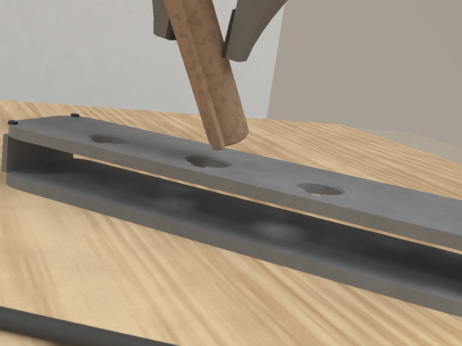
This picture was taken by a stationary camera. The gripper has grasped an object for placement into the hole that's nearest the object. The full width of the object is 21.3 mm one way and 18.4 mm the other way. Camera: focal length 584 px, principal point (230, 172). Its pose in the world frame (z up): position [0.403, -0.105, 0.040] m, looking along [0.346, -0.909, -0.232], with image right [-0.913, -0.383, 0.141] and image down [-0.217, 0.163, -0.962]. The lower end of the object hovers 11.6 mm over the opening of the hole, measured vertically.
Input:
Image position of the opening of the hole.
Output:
(208, 161)
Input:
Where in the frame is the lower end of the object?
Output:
(229, 138)
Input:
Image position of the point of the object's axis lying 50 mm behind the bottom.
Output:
(196, 27)
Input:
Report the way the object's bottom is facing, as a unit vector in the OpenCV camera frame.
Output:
[0.27, 0.87, 0.42]
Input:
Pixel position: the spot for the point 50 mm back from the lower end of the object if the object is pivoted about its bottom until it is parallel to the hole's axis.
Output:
(246, 22)
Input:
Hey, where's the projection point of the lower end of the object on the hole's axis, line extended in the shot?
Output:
(211, 135)
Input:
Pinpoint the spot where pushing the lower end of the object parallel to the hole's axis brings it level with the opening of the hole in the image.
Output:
(225, 163)
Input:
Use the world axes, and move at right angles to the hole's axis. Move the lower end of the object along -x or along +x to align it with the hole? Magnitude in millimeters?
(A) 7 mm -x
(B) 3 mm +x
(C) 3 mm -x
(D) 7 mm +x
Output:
D
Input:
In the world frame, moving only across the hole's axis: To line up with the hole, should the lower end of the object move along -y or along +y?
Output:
+y
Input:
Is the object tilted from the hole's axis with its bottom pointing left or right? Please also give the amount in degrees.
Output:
Right, 23°
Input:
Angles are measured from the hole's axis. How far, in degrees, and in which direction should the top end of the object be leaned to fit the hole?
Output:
23° to the right
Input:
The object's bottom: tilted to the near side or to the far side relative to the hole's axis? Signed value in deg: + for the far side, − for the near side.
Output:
13
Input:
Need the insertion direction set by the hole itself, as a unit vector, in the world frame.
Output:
[0.00, 0.00, -1.00]
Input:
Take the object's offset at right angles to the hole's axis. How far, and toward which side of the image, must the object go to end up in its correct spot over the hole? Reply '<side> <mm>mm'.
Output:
left 8mm
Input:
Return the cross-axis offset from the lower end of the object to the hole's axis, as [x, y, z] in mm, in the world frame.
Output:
[7.1, 3.1, 0.0]
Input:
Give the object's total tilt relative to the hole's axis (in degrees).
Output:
26°
